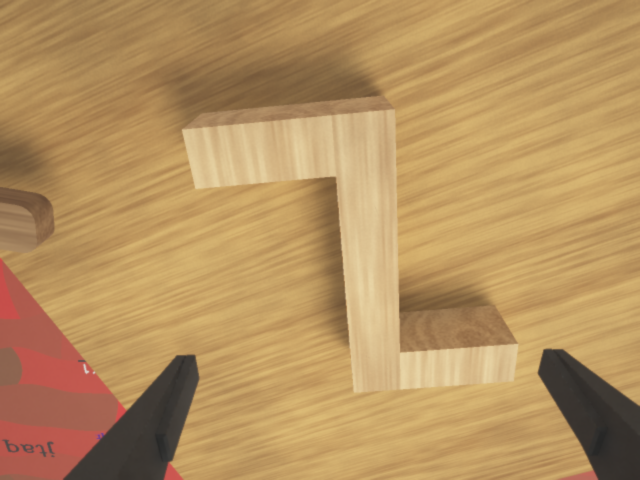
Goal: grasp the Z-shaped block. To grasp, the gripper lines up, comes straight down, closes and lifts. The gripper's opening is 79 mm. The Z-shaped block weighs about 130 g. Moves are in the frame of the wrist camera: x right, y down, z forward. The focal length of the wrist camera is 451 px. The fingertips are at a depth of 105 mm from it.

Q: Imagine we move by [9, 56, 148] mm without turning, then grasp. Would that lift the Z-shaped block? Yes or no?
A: No
